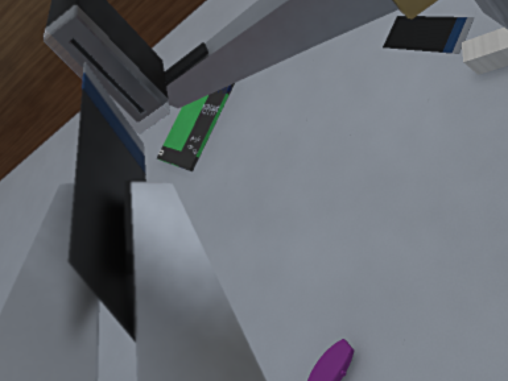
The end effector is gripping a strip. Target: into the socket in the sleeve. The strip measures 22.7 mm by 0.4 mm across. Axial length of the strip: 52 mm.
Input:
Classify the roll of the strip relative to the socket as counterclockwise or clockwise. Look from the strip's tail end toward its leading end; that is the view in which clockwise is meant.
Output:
Clockwise

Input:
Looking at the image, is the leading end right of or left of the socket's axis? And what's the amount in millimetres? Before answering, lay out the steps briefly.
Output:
Leading end at (114, 104), socket at (108, 77)
Gap along the axis ≈ 8.1 mm
Pushed straight in, it lands at (114, 84)
Its miss has a component of 6.4 px right
Scale that way ≈ 4.67 px/mm
Offset = 6.4 / 4.67 = 1.4 mm
So: Right, 1.4 mm

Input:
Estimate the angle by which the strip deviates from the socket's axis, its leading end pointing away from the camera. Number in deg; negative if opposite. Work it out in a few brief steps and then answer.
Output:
Leading end at (114, 104)
50 mm back along its center line: (115, 305)
If it were straight, that would be at (115, 305)
The difference has a component of 0.0 px farther from the camera
At about 5.51 px/mm, that's 0.0 / 5.51 = 0.0 mm
Its tail end leans asin(0.0 / 50) = 0° that way
So: 0

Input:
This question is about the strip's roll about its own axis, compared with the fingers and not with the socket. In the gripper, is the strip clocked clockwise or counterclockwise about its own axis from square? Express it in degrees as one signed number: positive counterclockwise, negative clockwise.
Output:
31

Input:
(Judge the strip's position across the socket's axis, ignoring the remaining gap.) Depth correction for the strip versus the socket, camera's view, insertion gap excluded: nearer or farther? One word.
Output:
nearer

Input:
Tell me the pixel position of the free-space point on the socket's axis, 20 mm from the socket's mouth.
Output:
(107, 131)
